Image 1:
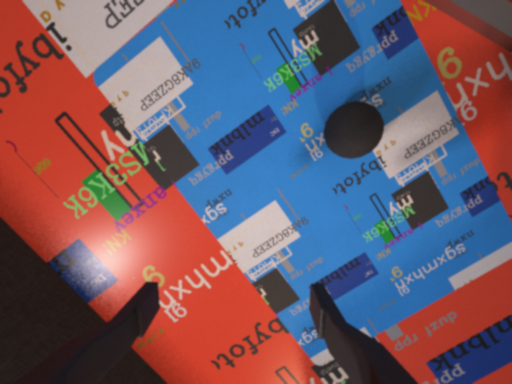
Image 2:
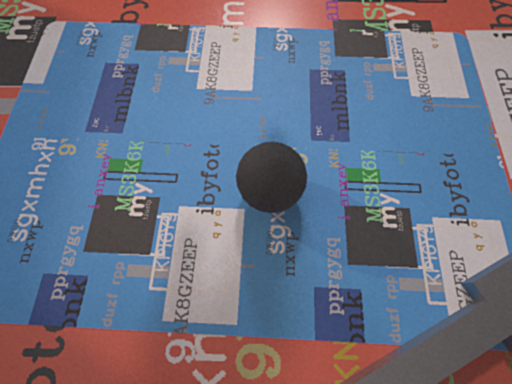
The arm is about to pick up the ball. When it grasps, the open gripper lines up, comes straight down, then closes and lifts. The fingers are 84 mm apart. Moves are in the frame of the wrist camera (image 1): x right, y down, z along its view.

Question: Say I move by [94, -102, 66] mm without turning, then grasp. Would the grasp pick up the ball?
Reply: Yes.
